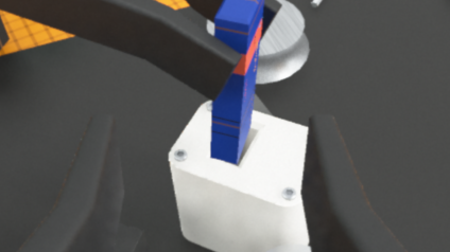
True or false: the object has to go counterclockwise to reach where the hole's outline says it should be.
False.
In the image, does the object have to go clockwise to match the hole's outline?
Yes.
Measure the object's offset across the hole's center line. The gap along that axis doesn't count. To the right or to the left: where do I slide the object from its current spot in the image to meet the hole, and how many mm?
To the right, 2.1 mm
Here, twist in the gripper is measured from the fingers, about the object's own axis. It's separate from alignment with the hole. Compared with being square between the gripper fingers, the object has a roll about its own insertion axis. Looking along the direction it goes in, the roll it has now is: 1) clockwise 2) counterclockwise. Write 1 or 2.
2
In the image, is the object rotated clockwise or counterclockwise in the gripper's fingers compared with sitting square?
counterclockwise
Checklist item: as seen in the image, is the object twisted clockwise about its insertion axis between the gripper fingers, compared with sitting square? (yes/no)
No
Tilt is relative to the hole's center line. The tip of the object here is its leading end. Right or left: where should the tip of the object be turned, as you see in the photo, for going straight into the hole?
right
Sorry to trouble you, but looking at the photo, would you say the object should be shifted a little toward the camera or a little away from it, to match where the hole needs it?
away
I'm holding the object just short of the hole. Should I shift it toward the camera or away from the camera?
I should shift it away from the camera.
